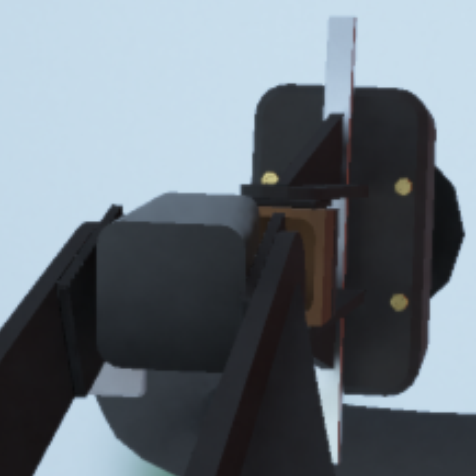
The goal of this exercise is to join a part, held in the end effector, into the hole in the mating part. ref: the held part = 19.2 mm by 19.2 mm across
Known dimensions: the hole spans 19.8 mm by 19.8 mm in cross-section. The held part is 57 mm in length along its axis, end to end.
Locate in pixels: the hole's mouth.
[265, 265]
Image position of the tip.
[204, 247]
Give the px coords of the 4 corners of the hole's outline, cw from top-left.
[220, 213], [316, 219], [312, 316], [216, 310]
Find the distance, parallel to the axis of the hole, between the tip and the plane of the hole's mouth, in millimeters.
Can't tell exactly from nearly end-on: about 17 to 42 mm. A side view would help.
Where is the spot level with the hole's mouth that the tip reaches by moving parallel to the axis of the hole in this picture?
[241, 240]
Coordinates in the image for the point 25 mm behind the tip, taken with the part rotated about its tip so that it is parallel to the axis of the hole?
[166, 255]
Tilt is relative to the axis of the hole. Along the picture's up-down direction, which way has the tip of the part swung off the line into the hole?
Upward
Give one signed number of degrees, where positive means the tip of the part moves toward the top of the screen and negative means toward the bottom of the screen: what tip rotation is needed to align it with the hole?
-3
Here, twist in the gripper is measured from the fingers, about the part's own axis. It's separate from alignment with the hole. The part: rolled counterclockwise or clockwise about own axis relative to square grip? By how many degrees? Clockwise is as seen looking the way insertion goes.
0°
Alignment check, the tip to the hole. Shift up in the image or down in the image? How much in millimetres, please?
4.9 mm down
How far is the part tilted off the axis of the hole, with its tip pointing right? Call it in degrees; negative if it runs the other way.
-9
